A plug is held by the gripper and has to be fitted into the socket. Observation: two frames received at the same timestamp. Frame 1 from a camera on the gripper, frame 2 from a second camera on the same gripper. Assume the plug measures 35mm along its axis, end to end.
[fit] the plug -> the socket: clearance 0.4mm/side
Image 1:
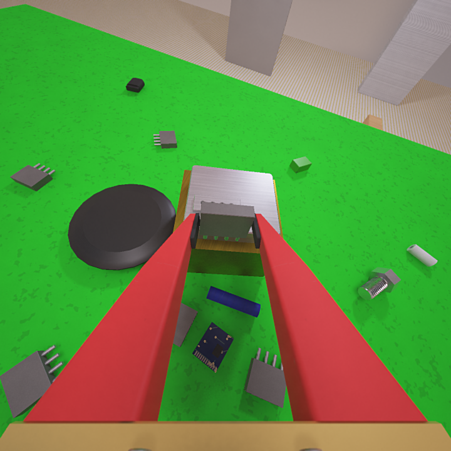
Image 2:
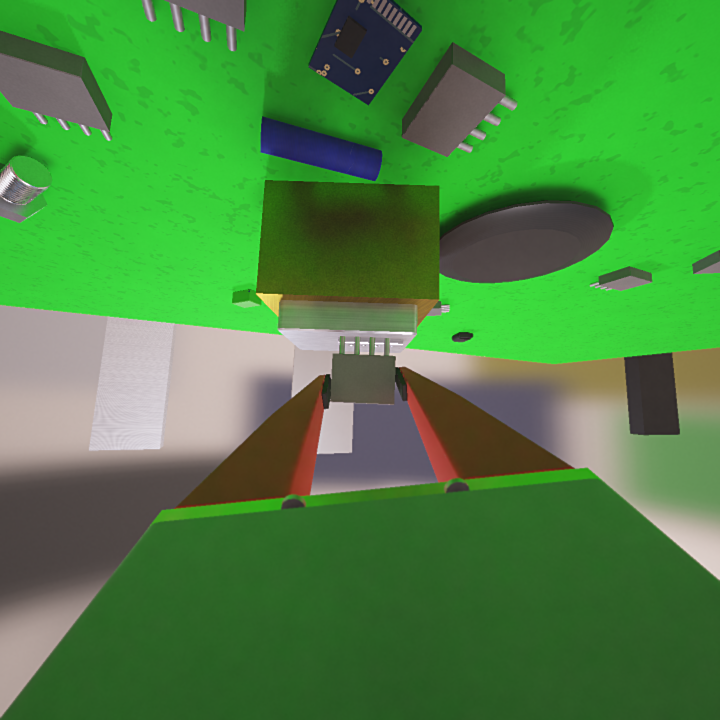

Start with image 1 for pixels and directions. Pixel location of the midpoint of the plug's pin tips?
x=221, y=238
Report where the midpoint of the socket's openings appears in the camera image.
x=217, y=204
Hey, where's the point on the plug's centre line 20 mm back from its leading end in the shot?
x=224, y=223
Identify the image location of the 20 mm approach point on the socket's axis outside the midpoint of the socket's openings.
x=220, y=188
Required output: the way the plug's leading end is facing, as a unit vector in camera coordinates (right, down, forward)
[-0.14, 0.56, 0.82]
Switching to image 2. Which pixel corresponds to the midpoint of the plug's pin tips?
x=364, y=337
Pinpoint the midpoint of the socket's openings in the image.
x=370, y=345
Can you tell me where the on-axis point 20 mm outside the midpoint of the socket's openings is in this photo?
x=369, y=376
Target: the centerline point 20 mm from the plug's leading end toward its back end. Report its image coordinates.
x=363, y=374
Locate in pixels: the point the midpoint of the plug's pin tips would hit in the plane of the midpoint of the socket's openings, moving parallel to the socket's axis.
x=365, y=334
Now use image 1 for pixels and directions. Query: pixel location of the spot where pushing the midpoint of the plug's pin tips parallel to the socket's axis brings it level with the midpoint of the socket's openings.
x=220, y=239
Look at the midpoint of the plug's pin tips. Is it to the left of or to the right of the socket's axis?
right
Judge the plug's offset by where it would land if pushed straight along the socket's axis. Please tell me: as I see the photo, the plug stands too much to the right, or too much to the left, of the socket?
Too much to the right
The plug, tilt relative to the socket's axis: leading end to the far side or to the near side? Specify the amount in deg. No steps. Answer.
near side, 3°
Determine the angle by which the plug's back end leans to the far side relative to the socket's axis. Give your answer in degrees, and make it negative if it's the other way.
+3
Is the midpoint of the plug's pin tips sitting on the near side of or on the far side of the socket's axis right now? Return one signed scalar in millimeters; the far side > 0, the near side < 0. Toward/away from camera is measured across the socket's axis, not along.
-32
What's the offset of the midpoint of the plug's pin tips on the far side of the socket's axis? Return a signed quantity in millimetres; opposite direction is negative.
-32
